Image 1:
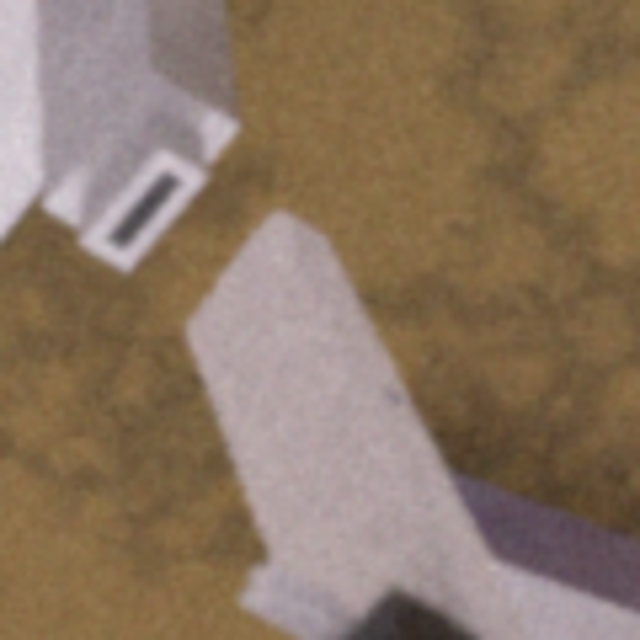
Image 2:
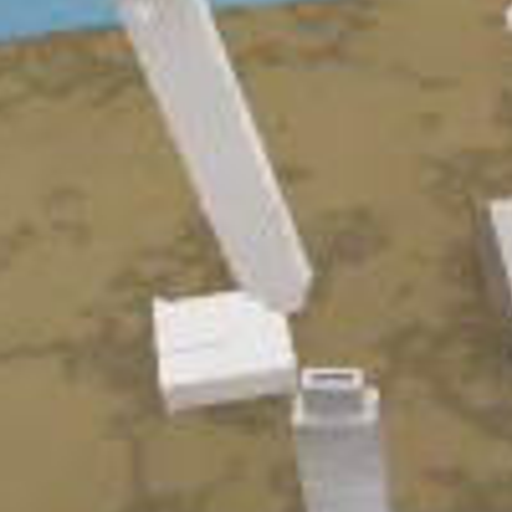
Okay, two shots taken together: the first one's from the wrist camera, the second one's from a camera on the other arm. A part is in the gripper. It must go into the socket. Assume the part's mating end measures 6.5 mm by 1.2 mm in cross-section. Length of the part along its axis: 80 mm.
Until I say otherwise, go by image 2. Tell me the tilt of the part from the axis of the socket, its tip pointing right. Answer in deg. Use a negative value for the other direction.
11

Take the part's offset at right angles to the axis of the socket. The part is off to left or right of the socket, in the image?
Left

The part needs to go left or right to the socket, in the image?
Right

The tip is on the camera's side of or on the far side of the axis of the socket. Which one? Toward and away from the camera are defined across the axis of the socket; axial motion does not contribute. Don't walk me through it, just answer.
far side

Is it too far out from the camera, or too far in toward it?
Too far out from the camera, 4.7 mm.
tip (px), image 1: (242,256)
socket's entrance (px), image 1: (143,210)
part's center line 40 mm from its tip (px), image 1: (361,525)
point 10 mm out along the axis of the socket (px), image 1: (150,285)
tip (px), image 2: (288,311)
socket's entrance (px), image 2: (330,377)
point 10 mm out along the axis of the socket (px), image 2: (323,328)
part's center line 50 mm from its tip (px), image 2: (170,26)
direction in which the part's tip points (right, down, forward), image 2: [0.24, 0.65, 0.72]
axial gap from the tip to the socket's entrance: 10.7 mm
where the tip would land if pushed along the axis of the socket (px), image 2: (297,364)
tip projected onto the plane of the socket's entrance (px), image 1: (232,176)

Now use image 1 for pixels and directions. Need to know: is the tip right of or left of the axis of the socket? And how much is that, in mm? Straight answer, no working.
right, 6.7 mm

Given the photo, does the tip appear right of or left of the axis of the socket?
right

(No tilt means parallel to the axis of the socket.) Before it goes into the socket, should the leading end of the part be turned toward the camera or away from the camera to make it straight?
toward

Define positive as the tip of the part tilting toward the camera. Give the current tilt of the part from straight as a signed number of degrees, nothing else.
-9
